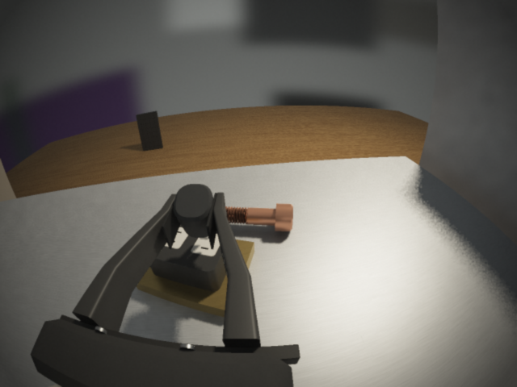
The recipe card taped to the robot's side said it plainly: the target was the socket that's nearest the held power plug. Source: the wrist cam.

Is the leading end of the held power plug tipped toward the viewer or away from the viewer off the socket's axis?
away
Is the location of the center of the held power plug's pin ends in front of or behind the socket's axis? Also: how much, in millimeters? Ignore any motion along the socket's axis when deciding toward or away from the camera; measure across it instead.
0.0 mm
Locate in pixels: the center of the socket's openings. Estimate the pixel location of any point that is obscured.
(207, 243)
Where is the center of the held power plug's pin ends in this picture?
(204, 231)
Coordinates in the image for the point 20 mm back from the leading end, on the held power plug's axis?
(200, 220)
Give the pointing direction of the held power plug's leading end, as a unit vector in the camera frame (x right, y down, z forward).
[-0.05, 0.53, 0.85]
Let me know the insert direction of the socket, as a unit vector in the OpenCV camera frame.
[0.02, 0.85, 0.52]
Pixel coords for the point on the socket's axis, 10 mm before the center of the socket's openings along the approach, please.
(205, 234)
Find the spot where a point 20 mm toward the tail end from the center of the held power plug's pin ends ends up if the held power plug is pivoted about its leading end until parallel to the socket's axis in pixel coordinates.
(200, 211)
